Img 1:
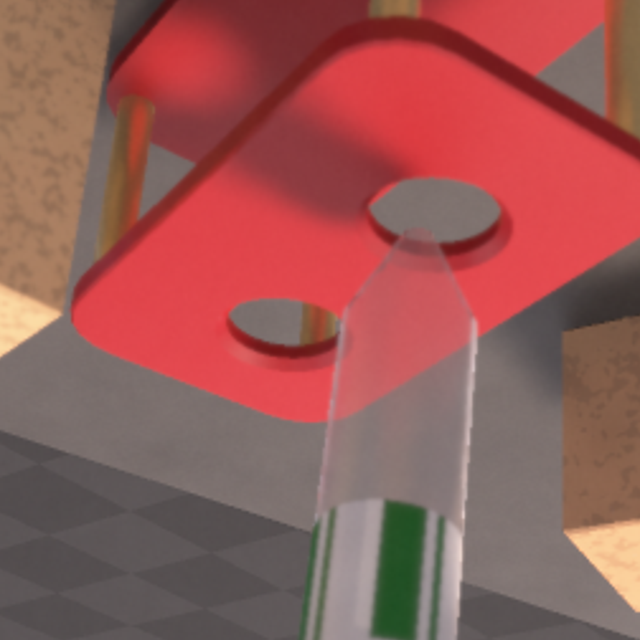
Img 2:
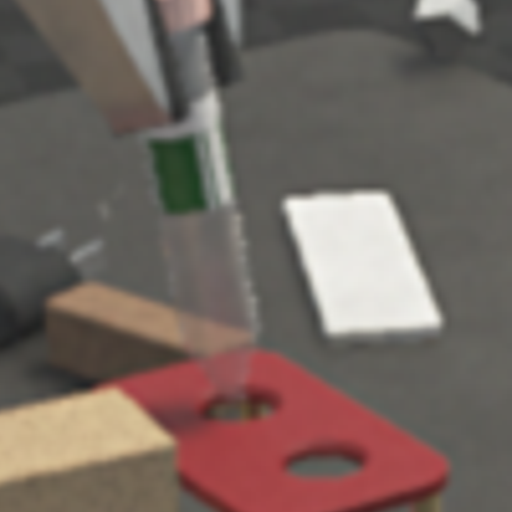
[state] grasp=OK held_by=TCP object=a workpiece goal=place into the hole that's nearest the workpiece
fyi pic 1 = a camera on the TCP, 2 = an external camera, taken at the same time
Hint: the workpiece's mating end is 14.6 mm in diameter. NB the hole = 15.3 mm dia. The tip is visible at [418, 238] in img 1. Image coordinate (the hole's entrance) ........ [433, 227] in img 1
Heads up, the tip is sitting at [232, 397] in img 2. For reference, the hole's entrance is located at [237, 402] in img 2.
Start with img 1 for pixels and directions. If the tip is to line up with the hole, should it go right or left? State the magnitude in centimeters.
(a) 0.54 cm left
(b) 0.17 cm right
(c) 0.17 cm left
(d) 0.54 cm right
b

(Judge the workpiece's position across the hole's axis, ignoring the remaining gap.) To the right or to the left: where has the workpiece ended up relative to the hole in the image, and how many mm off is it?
To the left, 1.7 mm

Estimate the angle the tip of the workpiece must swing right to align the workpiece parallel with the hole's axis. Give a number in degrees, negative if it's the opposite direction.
-2

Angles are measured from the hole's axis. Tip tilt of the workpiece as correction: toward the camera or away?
As correction, the tip should be tilted 8° toward the camera.

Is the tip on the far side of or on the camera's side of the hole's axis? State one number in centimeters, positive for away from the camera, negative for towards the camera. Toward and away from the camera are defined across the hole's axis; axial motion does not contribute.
-0.02

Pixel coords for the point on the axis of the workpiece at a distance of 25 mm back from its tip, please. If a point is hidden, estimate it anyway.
[400, 417]

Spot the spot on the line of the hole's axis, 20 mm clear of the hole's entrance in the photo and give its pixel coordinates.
[426, 381]

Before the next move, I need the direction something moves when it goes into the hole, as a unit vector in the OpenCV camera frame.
[0.06, -0.91, 0.41]

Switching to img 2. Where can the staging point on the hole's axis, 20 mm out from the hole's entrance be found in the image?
[233, 305]

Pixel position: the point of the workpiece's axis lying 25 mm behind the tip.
[208, 275]

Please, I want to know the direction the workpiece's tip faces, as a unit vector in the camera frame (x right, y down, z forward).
[0.16, 0.86, 0.48]

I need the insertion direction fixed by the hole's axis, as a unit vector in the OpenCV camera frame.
[0.02, 0.87, 0.50]

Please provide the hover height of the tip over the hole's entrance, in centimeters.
0.17

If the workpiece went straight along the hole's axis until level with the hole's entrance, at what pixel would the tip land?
[232, 406]

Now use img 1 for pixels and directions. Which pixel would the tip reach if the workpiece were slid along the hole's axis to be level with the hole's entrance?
[418, 225]

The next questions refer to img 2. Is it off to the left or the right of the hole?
left

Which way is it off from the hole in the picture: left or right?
Left
